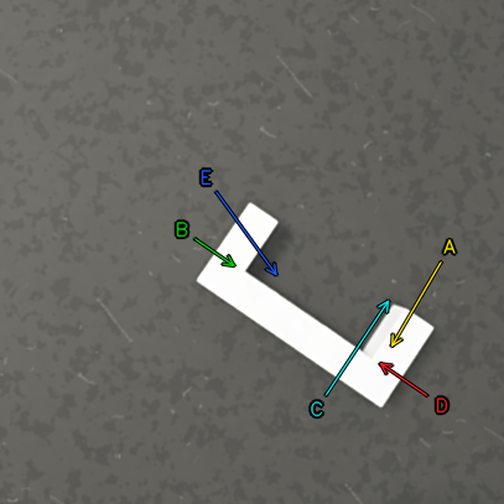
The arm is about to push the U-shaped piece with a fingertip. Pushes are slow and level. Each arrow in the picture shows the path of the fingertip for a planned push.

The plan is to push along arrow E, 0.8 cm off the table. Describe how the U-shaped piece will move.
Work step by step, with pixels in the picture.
The push goes from [216, 192] to [276, 274].
In the picture, it goes mostly down.
The center of mass is at [304, 313].
The push's line passes through the center of mass.
Pushing down, through the center of mass, slides it with almost no turn.
Answer: It slides along with almost no turn.
